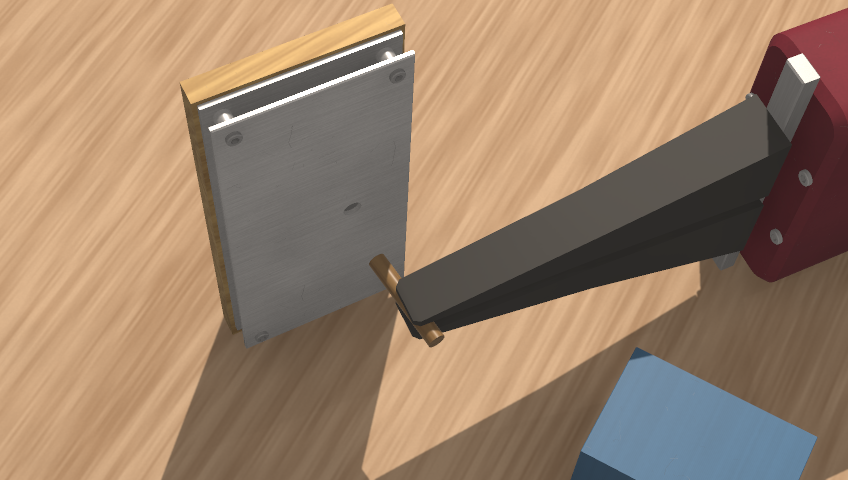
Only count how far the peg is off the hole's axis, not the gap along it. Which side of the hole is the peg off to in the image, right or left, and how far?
Left, 1.1 mm

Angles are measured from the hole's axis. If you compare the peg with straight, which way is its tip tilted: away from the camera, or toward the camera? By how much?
Toward the camera, 4 degrees

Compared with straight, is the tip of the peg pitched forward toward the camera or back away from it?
The tip is pitched forward toward the camera.

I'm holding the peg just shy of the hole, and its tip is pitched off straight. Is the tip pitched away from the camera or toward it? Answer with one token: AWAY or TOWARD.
TOWARD

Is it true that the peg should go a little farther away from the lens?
No

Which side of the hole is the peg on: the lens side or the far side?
the far side

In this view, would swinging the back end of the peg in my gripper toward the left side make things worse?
No

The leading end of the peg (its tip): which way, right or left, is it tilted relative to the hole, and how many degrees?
Left, 7°
